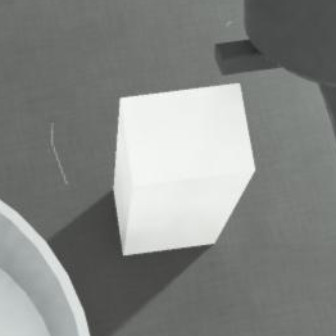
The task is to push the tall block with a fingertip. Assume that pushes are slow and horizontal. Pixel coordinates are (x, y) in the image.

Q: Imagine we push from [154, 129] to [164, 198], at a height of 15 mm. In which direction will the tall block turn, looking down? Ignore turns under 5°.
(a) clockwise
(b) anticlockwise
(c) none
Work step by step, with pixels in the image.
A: In the image, it goes mostly down.
The center of mass is at [173, 180]. Projected to the push's height, it's at [166, 207].
The push's line passes through the center of mass.
Pushing down, through the center of mass, slides it with almost no turn.
Answer: c
